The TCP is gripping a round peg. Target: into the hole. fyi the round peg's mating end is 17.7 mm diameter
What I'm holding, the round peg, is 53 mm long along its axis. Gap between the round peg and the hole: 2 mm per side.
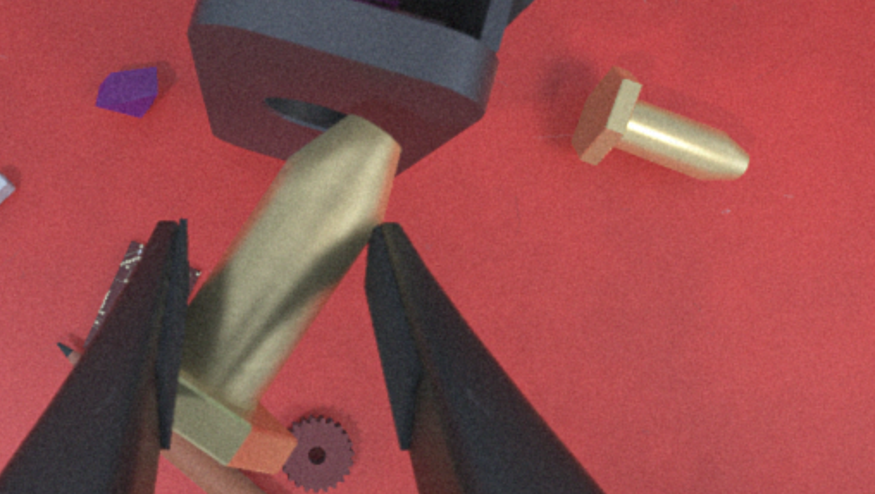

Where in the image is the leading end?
(374, 133)
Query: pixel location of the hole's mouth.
(317, 118)
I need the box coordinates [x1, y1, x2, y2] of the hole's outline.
[263, 98, 371, 136]
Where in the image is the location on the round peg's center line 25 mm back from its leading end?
(284, 264)
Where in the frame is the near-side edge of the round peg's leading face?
(377, 126)
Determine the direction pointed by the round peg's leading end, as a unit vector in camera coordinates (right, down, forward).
[0.56, -0.83, 0.02]
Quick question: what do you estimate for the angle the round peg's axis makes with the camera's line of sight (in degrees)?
77.9
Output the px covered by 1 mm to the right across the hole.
5.2
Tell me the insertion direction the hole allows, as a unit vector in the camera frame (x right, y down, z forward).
[0.27, -0.96, 0.03]
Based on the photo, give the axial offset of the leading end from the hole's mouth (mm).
6
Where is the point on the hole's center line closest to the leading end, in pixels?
(308, 147)
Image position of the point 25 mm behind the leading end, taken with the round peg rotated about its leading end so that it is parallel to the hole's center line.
(331, 286)
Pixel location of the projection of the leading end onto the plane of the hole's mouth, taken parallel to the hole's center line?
(384, 97)
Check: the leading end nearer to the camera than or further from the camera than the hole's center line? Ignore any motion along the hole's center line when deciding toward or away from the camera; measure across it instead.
Nearer
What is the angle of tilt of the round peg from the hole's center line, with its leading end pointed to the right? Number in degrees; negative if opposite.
18.4
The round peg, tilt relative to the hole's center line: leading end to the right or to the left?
Right
